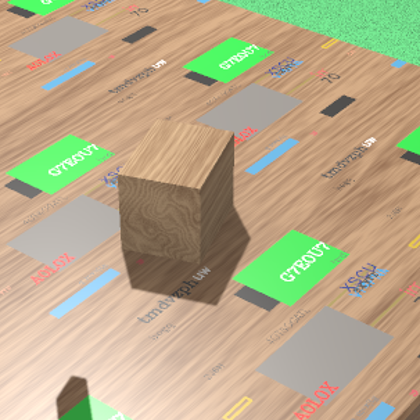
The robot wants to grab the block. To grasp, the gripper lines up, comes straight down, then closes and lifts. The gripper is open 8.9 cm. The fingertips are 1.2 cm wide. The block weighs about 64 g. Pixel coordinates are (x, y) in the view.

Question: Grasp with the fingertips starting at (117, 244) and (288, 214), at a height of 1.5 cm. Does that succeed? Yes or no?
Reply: No
